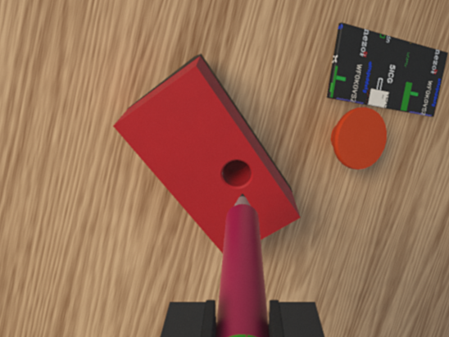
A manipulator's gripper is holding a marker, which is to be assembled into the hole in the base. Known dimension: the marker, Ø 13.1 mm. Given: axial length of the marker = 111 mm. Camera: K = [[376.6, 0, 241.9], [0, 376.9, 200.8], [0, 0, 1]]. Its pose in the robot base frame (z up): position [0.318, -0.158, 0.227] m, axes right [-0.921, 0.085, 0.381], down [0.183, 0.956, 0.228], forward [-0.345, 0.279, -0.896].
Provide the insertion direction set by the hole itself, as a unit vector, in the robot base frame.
[-0.36, -0.22, -0.91]
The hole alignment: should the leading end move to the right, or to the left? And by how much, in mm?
2.1 mm left
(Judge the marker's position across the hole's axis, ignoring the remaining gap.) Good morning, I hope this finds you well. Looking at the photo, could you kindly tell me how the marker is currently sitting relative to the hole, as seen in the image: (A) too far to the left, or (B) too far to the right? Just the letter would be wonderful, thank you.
B
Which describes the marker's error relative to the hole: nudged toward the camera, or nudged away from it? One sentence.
It's nudged toward the camera.
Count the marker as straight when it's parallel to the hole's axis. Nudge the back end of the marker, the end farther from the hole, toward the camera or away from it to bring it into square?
Away from it
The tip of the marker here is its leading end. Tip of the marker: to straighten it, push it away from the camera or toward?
Toward
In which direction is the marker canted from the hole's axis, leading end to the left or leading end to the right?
Right
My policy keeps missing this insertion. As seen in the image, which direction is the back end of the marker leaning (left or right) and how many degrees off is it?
Left, 2 degrees
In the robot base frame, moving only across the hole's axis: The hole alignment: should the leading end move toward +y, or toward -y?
+y
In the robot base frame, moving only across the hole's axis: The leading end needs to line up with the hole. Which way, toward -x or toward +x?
+x
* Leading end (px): (242, 194)
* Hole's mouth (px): (236, 174)
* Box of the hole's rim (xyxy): [222, 160, 251, 187]
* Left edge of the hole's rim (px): (222, 175)
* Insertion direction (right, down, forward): [-0.04, -0.48, 0.88]
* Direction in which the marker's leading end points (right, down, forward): [0.00, -0.39, 0.92]
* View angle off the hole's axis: 25°
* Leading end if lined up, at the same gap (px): (238, 198)
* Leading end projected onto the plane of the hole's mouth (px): (240, 171)
